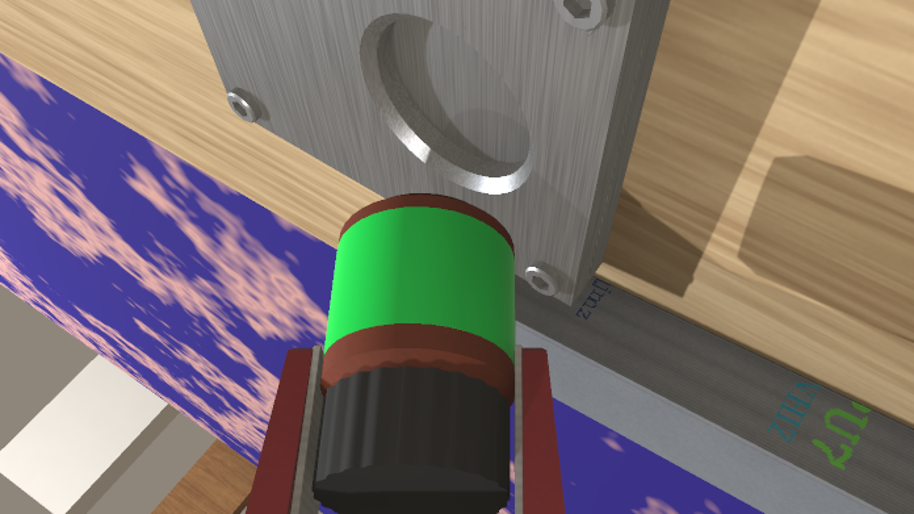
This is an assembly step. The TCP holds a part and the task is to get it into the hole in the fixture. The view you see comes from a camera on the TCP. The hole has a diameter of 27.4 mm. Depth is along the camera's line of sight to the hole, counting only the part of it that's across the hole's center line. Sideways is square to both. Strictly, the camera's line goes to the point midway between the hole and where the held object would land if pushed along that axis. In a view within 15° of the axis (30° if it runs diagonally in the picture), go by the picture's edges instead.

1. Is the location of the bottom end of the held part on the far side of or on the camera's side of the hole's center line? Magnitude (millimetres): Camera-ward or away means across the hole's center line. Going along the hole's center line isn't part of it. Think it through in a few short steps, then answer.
Leading end at (428,241), hole at (444,111)
Gap along the axis ≈ 15.4 mm
Pushed straight in, it lands at (487,172)
Its miss has a component of 13.8 px away from the camera
Scale that way ≈ 3.6 px/mm
Offset = 13.8 / 3.6 = 3.8 mm
Final answer: Far side, 3.8 mm
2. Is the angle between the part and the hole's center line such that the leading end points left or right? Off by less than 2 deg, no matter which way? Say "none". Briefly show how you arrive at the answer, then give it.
Leading end at (428,241)
30 mm back along its center line: (416,431)
If it were straight, that would be at (293,397)
The difference has a component of 108.2 px right
At about 7.71 px/mm, that's 108.2 / 7.71 = 14.0 mm
Its tail end leans asin(14.0 / 30) = 28° that way, so its leading end points left
Final answer: Left
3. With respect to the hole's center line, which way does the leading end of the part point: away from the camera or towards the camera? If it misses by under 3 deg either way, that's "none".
Away
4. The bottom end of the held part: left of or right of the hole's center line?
Right
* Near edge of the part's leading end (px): (455,198)
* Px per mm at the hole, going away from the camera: 3.8
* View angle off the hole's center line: 57 deg
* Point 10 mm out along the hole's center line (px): (403,155)
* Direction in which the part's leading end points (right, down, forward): [0.00, -0.88, 0.48]
